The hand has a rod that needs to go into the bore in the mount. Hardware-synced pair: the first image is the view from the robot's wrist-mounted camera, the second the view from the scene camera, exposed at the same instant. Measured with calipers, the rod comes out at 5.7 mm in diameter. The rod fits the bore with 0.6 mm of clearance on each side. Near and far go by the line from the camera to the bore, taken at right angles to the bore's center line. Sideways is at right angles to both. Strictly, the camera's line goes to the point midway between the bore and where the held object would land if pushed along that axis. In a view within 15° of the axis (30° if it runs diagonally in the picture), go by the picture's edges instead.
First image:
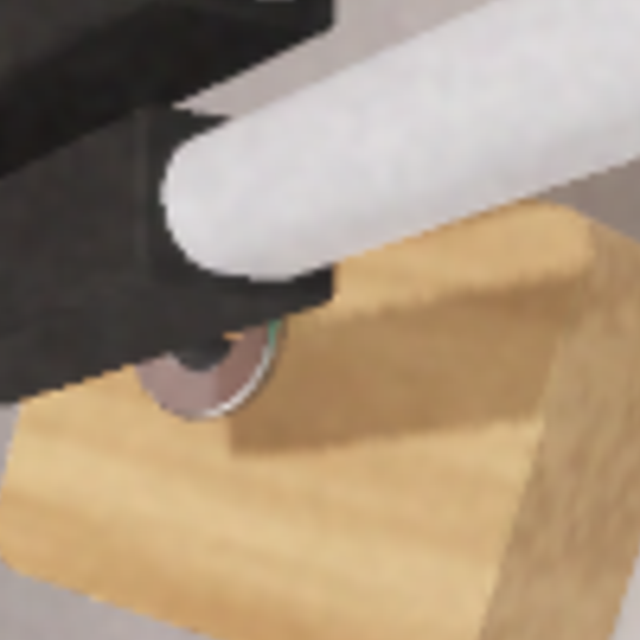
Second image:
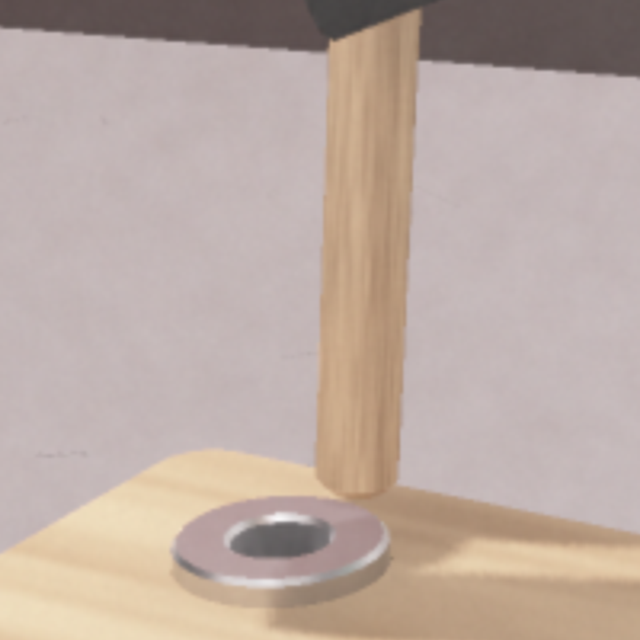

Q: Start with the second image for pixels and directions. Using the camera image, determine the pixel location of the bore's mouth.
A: (279, 536)
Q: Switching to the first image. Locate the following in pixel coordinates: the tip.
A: (230, 308)
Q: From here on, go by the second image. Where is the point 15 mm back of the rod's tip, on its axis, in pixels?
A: (364, 280)
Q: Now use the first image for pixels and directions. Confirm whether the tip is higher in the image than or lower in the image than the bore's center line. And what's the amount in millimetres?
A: 2.5 mm higher
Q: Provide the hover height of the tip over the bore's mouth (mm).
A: 3.7
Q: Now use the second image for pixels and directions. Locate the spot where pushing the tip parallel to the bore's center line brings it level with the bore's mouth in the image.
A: (359, 537)
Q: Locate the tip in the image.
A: (356, 487)
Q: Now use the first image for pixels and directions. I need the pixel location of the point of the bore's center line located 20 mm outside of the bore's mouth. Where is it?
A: (61, 288)
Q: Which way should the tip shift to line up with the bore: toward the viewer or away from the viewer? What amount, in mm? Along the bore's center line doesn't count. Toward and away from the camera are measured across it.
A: 4.9 mm away
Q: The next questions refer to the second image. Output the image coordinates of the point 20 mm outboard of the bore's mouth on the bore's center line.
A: (260, 257)
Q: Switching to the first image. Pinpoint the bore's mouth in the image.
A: (199, 330)
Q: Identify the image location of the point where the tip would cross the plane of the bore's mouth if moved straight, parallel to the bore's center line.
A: (254, 315)
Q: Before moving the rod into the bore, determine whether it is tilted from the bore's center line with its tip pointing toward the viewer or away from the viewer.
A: away
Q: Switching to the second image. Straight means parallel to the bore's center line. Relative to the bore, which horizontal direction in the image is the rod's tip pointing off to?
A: Left
